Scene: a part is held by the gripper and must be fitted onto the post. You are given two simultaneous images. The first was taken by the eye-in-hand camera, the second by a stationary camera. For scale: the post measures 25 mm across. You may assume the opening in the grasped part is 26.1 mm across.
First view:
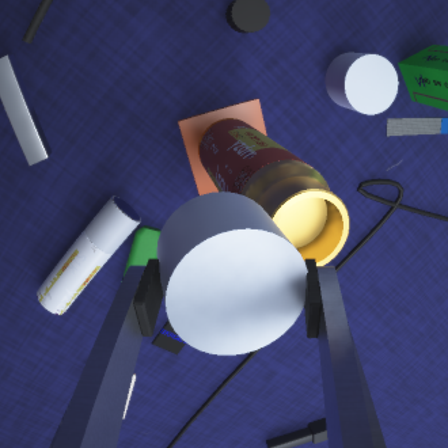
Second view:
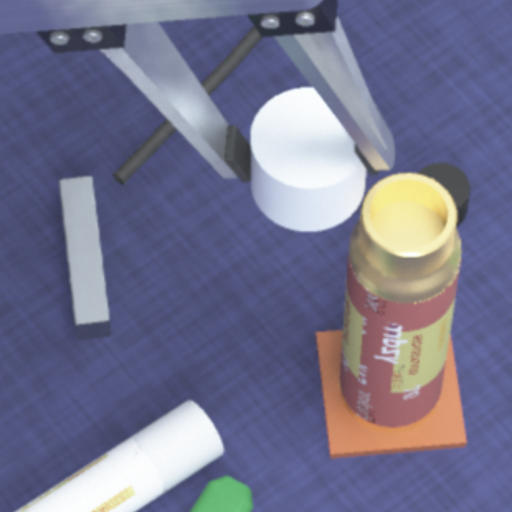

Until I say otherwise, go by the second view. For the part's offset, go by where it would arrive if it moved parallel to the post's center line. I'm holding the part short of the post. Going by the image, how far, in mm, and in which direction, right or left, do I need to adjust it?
26.7 mm, right
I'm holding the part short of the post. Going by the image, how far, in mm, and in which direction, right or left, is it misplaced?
26.7 mm, left
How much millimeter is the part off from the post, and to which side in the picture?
26.7 mm to the left
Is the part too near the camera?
No
